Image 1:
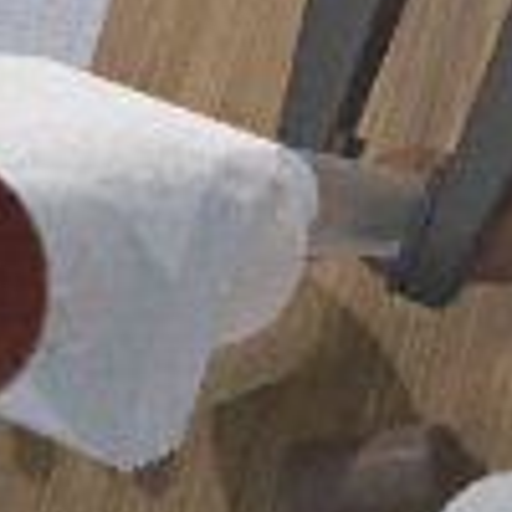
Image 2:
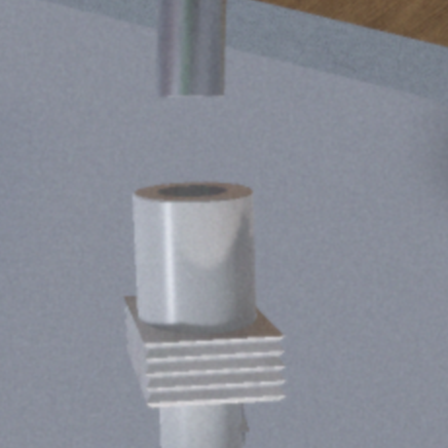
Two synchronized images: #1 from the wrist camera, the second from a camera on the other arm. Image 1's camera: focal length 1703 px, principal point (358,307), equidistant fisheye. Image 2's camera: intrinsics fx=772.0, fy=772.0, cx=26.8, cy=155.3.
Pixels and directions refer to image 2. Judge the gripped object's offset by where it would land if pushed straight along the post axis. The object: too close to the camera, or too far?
Too far
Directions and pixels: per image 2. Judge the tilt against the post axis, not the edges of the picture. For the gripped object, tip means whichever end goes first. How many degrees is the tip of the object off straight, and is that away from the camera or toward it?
4°, toward the camera
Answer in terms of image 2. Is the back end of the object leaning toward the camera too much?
No
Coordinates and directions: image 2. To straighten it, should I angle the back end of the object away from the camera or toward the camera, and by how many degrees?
Toward the camera, 4 degrees
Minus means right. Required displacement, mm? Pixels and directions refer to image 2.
0.7 mm
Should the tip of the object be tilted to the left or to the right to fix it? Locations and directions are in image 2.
The tip should be tilted to the right.
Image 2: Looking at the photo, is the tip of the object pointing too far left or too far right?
It's pointing too far left.
